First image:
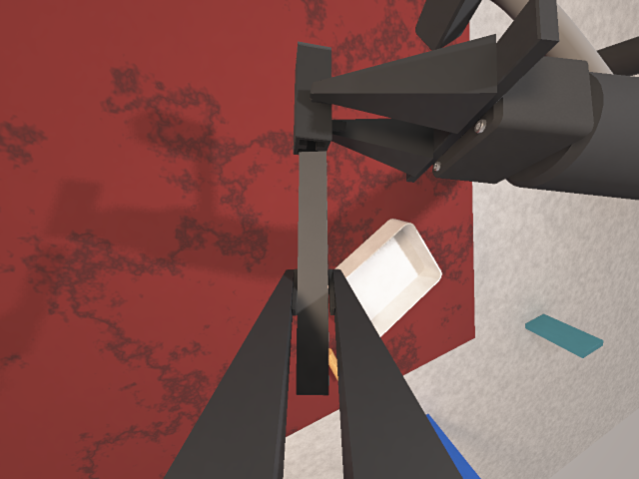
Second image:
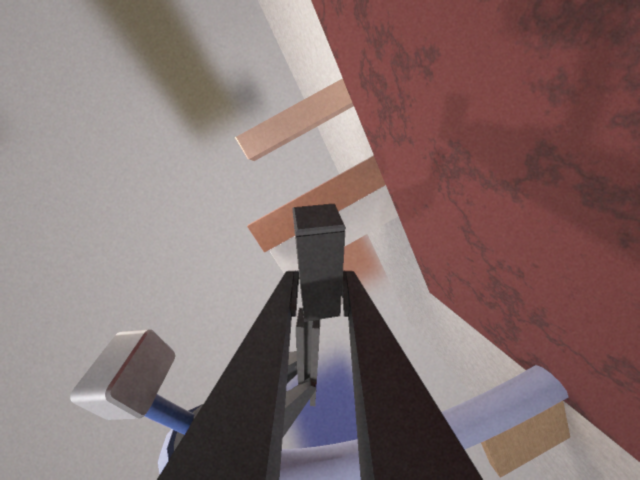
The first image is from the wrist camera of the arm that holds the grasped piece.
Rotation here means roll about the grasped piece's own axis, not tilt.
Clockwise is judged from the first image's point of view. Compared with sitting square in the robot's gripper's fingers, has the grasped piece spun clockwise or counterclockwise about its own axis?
Counterclockwise
